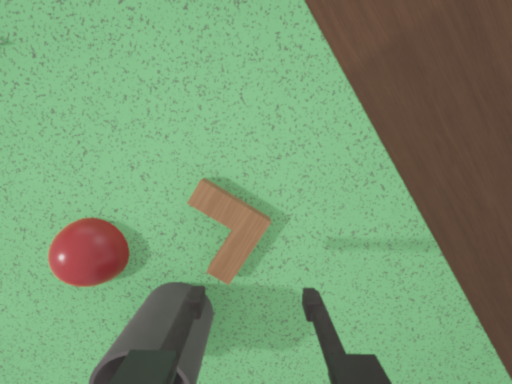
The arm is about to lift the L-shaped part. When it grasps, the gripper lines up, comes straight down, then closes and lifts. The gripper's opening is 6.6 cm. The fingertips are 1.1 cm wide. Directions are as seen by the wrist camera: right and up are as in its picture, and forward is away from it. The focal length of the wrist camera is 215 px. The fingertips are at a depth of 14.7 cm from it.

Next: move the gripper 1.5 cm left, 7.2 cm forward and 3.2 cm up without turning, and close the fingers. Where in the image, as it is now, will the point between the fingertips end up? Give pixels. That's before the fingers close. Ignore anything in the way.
(240, 230)

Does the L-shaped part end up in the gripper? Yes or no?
Yes

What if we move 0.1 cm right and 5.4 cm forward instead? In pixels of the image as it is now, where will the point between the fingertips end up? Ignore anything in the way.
(255, 267)

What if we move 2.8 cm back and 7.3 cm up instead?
(253, 187)

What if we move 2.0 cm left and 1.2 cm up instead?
(224, 277)

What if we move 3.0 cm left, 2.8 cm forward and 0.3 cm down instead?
(217, 282)
